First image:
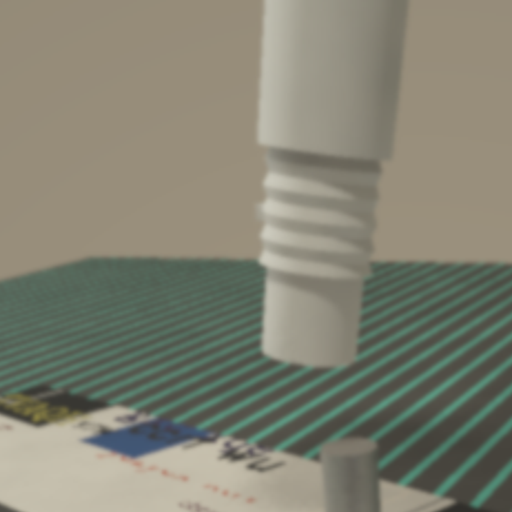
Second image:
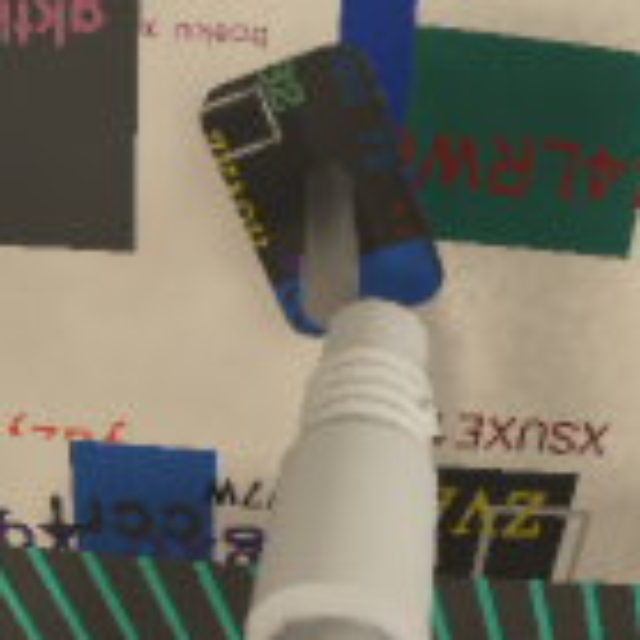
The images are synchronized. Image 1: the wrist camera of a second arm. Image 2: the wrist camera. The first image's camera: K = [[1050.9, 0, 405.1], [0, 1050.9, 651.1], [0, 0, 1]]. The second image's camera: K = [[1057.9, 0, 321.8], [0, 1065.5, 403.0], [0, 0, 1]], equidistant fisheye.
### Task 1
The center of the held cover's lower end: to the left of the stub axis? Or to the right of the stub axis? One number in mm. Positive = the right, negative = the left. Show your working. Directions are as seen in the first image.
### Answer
Leading end at [309, 355], stub at [348, 446]
Gap along the axis ≈ 17.4 mm
Pushed straight on, it lands at [316, 441]
Its miss has a component of 31.2 px to the left
Scale that way ≈ 4.92 px/mm
Offset = 31.2 / 4.92 = 6.3 mm
So: -6.3

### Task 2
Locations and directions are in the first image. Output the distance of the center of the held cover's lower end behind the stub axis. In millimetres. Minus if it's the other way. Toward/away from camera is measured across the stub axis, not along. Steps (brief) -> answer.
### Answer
The first image: leading end at [309, 355], stub at [348, 446]
The second image: leading end at [376, 341], stub at [330, 301]
Let g be the gap along the axis, d the offset away from the first image's camera, and s the offset to the right in the first image
s ≈ -6.3 mm
In the first image it looks 18.1 mm out along the axis: 0.95 g + 0.3 d = 18.1
In the second image it looks 8.1 mm across the axis (right is positive): 0.67 d - 0.74 s = 8.1
Solving: g = 17.4 mm, d = 5.1 mm
So: +5.1
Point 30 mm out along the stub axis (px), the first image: [336, 291]
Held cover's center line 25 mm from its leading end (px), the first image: [319, 220]
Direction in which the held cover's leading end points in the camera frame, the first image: [-0.12, 0.88, 0.46]
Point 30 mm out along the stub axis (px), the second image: [332, 380]
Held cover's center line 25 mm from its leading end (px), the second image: [364, 432]
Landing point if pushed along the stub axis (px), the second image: [372, 298]
